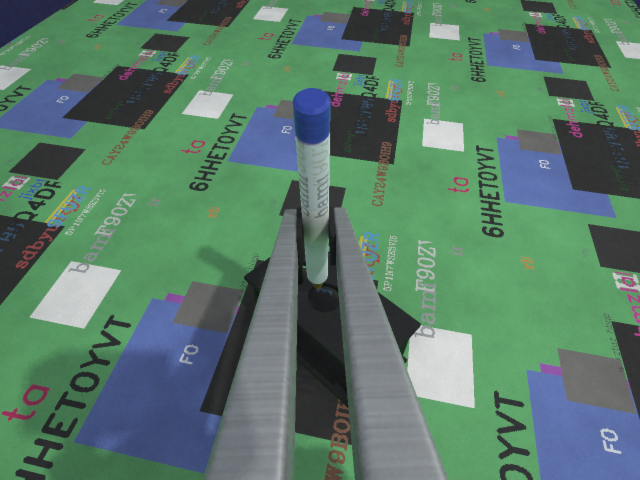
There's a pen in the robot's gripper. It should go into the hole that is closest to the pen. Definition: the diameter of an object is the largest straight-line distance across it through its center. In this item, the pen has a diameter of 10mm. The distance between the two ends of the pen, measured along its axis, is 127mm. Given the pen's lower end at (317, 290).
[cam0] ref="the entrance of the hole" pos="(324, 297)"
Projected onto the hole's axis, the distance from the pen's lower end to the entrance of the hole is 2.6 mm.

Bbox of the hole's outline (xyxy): [307, 283, 341, 312]
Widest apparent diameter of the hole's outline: 35 px
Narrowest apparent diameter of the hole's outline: 29 px
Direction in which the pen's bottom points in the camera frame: [0.02, 0.51, 0.86]
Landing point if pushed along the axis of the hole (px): (317, 293)
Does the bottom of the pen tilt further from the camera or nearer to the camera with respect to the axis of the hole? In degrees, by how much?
Further, 11°
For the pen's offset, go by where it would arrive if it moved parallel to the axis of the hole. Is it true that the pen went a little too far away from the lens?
Yes
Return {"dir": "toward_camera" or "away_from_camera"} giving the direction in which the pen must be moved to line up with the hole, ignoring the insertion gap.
{"dir": "toward_camera"}
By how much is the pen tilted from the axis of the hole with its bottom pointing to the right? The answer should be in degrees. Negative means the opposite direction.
1
